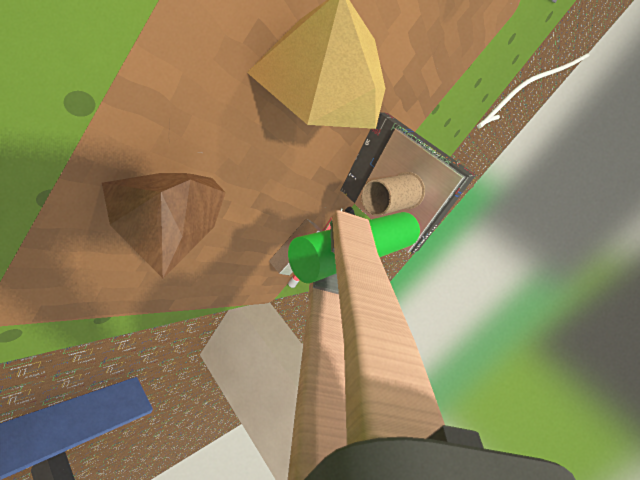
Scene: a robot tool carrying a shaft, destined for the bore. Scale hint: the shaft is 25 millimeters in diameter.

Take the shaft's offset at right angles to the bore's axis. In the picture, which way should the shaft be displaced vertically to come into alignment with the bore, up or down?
Up
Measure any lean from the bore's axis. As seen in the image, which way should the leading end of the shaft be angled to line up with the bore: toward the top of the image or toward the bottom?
top
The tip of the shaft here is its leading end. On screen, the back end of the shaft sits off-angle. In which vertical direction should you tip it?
Down
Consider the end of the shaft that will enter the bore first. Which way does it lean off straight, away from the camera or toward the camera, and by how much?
Toward the camera, 2°
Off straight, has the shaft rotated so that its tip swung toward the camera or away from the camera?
Toward the camera
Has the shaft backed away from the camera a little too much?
No
